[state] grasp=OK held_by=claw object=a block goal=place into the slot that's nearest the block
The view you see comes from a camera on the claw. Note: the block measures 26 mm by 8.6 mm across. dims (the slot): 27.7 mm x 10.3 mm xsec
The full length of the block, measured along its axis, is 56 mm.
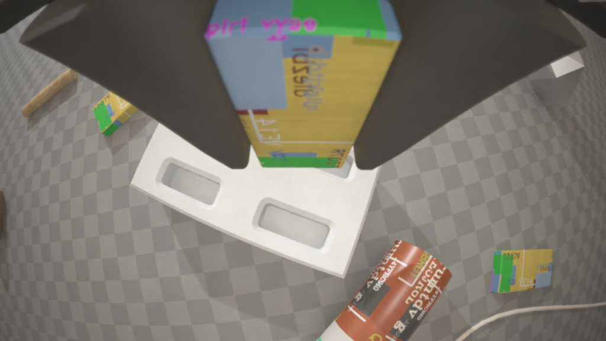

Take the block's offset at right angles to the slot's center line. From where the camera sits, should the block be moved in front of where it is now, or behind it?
behind
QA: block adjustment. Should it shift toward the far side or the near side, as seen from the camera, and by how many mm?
Far side, 8 mm
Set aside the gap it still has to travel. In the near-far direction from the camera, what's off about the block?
It's too near the camera.
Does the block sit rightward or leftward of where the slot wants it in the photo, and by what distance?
Leftward, 6 mm
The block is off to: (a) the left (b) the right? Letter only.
a
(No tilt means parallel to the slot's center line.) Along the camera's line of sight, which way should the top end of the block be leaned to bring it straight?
Toward the camera
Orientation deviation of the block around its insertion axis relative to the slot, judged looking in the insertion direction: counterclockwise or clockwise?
counterclockwise
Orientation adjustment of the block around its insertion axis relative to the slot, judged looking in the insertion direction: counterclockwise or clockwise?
clockwise
